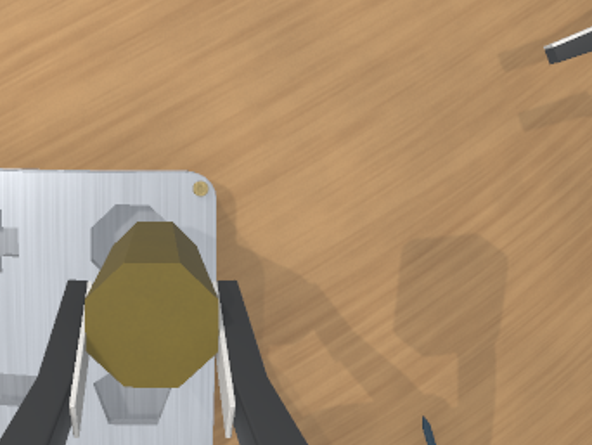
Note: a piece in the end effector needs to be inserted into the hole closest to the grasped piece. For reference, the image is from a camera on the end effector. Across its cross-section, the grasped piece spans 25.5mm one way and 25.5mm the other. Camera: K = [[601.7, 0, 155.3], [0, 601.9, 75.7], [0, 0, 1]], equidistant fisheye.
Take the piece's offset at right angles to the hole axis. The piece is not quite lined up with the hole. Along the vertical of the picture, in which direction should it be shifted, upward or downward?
Upward
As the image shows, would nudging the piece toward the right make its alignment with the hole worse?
Yes
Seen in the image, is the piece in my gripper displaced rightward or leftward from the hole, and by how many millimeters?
Rightward, 8 mm
